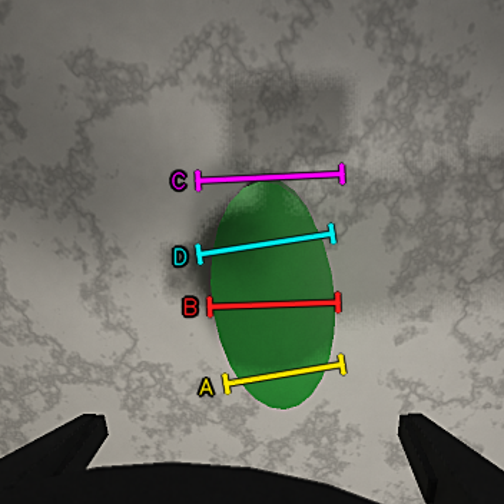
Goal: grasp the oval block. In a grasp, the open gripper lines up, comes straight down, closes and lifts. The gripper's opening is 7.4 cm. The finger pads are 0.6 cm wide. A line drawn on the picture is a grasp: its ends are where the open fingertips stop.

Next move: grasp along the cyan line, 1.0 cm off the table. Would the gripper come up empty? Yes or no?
No
